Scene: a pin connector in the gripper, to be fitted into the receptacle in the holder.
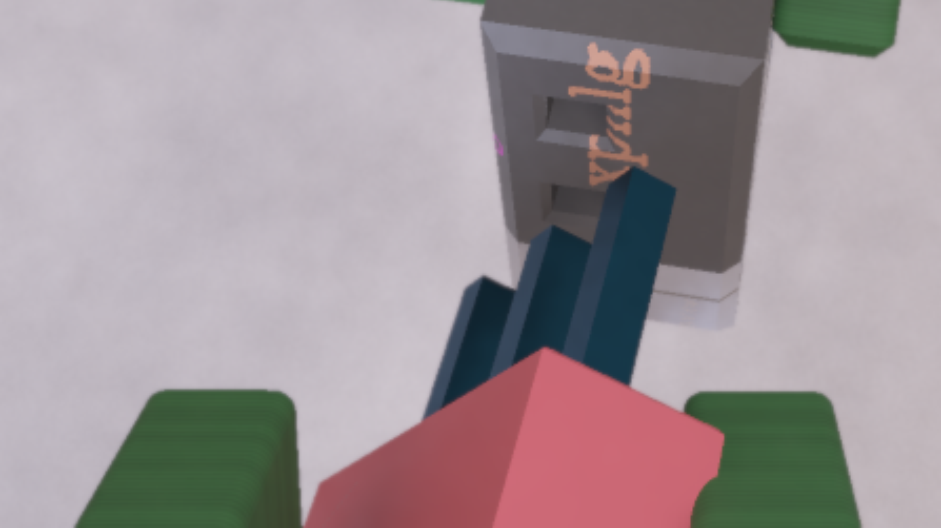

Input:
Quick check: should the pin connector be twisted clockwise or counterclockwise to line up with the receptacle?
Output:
counterclockwise

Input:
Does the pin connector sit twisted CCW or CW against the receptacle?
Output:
It sits twisted 31° CW.

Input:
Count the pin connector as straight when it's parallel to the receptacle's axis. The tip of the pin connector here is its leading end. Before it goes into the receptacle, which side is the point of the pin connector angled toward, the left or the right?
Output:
It's angled toward the right.

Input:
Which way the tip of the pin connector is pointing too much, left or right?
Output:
It points too much to the right.

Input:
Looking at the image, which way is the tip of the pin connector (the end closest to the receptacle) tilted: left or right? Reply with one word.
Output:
right

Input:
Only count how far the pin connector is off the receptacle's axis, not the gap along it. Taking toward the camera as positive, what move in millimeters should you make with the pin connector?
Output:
-3.0 mm

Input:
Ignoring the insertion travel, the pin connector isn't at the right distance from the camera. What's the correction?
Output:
Move it farther from the camera.

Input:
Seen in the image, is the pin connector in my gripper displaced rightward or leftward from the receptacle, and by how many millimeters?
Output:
Leftward, 0.7 mm
